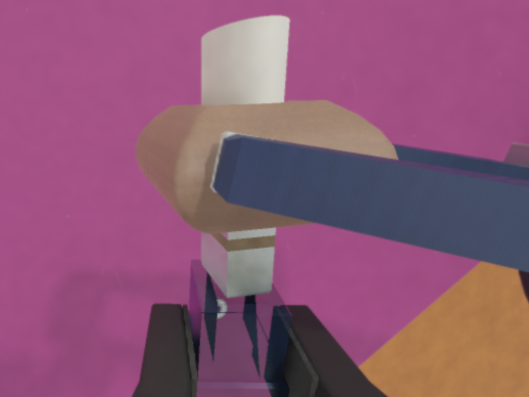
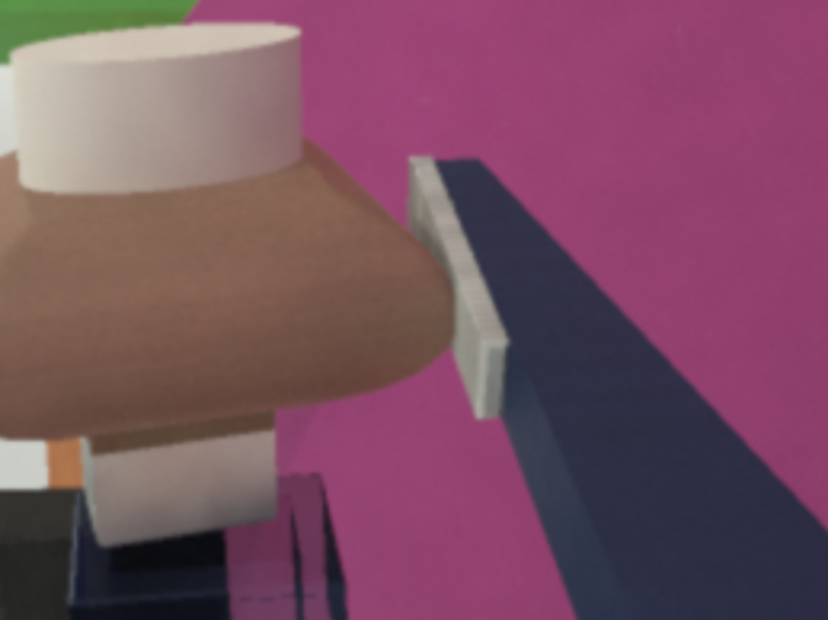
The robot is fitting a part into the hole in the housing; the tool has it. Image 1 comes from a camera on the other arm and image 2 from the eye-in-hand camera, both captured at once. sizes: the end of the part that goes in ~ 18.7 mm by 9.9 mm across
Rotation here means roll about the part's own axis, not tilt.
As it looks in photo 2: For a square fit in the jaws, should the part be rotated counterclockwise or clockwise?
Clockwise
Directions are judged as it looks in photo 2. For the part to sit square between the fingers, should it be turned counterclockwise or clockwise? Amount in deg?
Clockwise, 10°
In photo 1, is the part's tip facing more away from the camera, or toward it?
Away
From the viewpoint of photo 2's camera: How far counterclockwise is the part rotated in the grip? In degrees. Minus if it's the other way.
10
